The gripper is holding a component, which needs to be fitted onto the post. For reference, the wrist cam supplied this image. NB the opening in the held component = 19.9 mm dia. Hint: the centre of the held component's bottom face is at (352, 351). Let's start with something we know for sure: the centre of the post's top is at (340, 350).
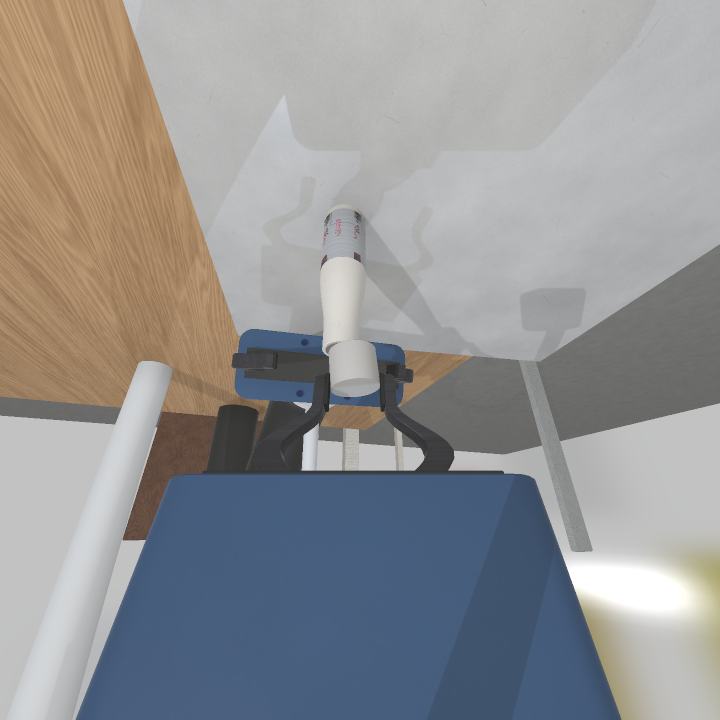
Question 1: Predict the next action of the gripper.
Swing the component's rear end 6° left, pivoting on its leading end. Move the component 5.9 mm left and 4.4 mm farther from the camera. Then slide it straight on.
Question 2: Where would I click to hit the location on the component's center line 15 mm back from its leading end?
(354, 378)
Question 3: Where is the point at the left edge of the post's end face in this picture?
(322, 350)
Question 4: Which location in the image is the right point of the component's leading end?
(375, 350)
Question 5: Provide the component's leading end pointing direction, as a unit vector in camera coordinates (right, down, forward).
[-0.10, -0.89, 0.45]
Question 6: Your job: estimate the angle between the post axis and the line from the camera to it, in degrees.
61
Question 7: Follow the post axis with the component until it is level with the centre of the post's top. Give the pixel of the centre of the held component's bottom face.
(352, 346)
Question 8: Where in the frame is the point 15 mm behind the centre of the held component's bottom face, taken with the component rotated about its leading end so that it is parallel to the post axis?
(351, 378)
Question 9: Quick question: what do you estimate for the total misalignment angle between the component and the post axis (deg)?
6
